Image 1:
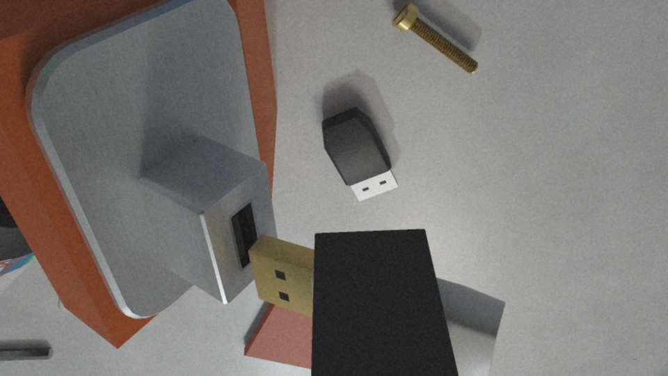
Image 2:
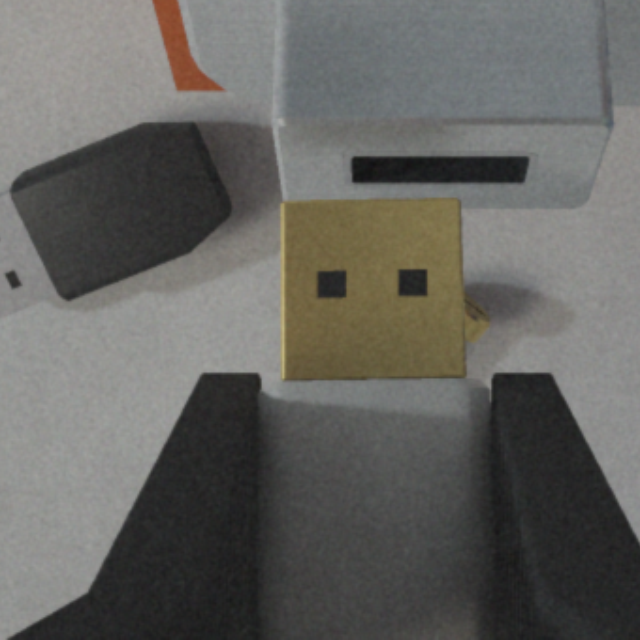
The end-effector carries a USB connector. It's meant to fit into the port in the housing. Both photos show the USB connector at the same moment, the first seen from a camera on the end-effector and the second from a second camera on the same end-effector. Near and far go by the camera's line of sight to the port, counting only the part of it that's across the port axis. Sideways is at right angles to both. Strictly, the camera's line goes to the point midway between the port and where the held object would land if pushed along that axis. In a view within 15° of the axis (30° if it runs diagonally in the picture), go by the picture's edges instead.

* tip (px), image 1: [259, 266]
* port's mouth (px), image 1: [246, 236]
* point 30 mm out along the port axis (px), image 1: [401, 318]
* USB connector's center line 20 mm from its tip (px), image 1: [368, 302]
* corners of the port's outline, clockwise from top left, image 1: [230, 217], [250, 201], [260, 252], [242, 269]
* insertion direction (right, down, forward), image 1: [-0.81, -0.35, 0.47]
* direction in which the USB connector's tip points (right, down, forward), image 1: [-0.91, -0.23, 0.36]
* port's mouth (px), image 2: [439, 169]
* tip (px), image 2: [371, 205]
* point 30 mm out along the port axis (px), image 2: [448, 622]
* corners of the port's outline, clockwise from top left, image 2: [350, 155], [530, 155], [524, 183], [351, 183]
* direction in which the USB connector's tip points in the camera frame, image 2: [-0.02, -0.97, 0.25]
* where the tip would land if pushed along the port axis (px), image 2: [371, 163]
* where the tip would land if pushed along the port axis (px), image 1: [246, 259]

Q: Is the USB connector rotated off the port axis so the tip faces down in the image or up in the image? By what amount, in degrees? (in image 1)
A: 9.8° down

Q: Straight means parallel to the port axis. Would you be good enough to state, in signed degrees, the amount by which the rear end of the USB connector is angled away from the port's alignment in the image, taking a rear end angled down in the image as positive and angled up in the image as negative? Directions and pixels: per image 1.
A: -9.8°

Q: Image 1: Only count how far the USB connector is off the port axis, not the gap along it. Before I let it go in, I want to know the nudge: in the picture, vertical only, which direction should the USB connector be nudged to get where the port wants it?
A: Up

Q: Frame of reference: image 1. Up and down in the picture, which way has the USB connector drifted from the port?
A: Down

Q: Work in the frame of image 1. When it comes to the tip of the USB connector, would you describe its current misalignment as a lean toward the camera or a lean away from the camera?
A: Toward

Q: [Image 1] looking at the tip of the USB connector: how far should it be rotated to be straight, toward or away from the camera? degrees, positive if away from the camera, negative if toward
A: +5.1°

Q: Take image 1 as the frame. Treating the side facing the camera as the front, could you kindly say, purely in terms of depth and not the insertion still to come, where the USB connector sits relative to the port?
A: Behind it

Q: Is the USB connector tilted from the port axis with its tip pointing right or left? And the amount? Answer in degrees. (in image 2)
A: 0.7° left

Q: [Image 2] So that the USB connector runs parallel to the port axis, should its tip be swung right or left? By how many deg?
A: 0.7° right

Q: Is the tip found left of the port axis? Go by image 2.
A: yes
